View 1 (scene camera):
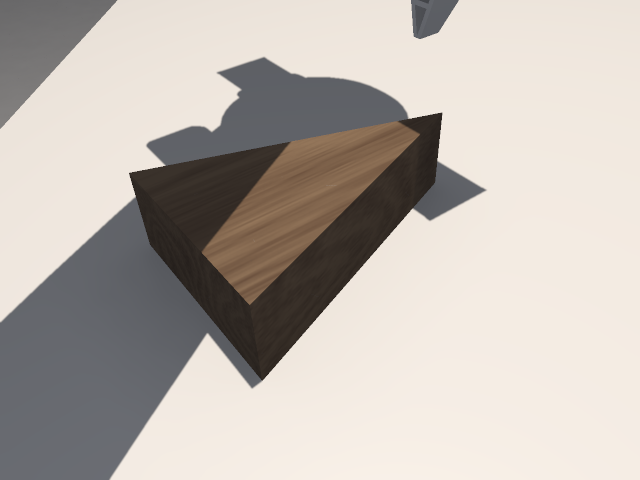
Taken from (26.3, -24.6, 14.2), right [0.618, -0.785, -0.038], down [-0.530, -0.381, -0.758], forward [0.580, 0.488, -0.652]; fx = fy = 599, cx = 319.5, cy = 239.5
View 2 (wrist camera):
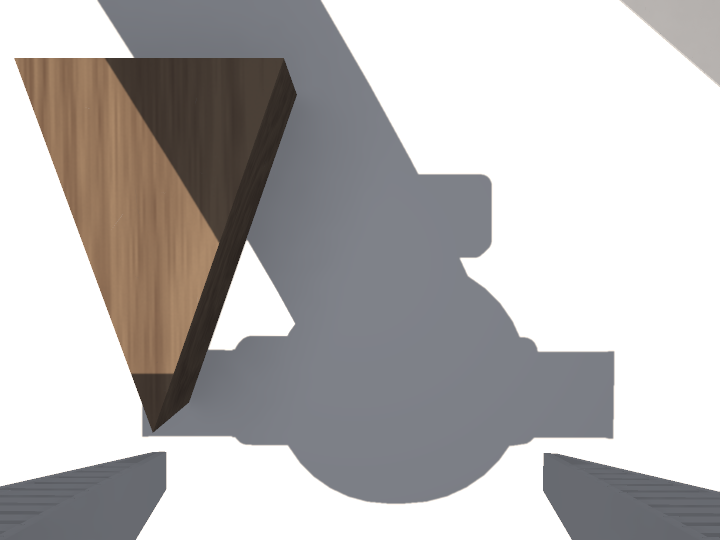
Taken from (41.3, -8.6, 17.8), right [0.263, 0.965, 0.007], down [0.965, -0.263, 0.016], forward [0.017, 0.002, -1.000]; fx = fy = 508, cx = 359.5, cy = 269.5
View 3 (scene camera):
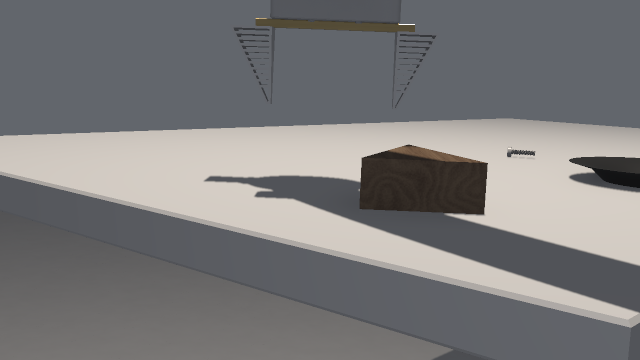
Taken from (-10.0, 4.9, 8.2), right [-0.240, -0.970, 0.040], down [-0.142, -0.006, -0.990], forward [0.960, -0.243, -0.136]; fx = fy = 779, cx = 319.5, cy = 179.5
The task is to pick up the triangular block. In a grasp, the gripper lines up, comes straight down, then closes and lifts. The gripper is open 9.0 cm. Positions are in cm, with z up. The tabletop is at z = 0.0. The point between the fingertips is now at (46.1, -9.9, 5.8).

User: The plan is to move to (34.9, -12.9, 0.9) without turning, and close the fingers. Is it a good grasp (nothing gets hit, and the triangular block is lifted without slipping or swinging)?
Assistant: Yes.

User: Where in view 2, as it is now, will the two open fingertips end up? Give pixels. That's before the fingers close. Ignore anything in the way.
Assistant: (43, 107) and (316, 109)

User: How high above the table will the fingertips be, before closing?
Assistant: 0.9 cm
